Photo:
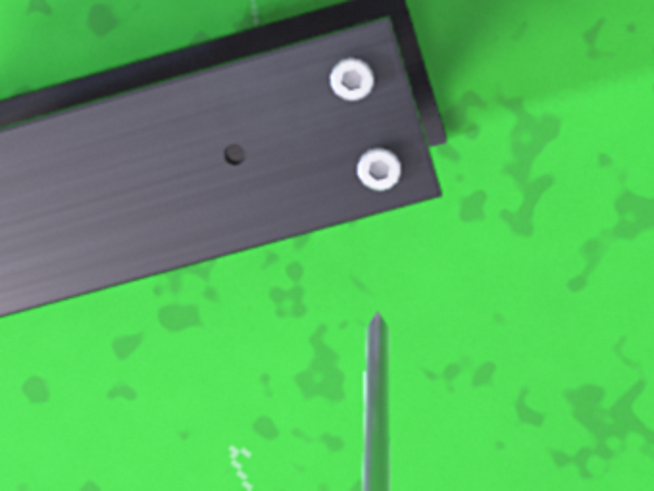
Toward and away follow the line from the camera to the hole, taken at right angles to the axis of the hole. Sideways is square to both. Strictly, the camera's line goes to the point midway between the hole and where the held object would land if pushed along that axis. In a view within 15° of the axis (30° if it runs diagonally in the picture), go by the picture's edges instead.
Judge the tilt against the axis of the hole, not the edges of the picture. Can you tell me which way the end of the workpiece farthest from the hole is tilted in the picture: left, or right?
Right

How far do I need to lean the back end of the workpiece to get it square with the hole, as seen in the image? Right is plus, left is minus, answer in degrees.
-7°

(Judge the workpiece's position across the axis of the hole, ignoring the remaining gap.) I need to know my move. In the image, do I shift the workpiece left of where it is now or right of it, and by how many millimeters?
Left of it, 19 mm

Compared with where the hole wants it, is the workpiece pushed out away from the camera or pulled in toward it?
Pushed out

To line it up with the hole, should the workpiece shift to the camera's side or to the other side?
the camera's side

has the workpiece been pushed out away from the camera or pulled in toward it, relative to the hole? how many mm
pushed out away from the camera, 1 mm

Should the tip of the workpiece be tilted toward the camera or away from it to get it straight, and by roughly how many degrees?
Away from the camera, 7°

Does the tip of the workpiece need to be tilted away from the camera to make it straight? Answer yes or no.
yes
